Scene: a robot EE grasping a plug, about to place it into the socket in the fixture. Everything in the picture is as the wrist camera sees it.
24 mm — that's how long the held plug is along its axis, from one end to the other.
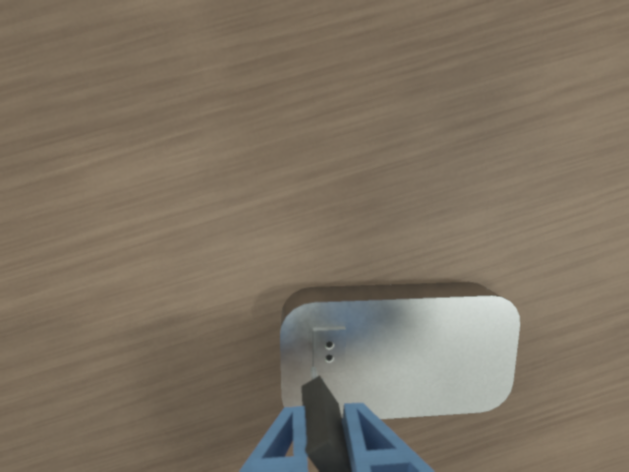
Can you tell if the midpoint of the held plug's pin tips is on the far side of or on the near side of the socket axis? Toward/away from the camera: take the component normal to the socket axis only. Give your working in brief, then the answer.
Tip at [317, 374], socket at [329, 351]
Gap along the axis ≈ 5.3 mm
Pushed straight in, it lands at [315, 362]
Its miss has a component of 7.3 px to the far side
Scale that way ≈ 3.71 px/mm
Offset = 7.3 / 3.71 = 2.0 mm
Final answer: far side

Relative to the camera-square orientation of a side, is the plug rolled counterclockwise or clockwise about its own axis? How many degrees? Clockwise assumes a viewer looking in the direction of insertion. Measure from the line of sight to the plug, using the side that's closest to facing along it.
24 degrees counterclockwise

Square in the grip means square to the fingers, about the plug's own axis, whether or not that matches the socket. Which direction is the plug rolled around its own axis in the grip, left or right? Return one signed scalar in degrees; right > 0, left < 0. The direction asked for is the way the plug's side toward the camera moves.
-31

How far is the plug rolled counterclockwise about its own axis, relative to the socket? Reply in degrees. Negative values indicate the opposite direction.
31

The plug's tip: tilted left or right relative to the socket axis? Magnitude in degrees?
0 degrees
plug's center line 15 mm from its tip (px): [324, 422]
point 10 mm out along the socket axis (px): [335, 376]
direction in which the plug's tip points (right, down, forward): [-0.09, -0.19, 0.98]
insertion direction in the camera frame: [-0.09, -0.19, 0.98]
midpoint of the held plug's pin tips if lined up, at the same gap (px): [332, 364]
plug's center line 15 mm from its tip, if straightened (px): [324, 422]
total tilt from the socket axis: 0 degrees
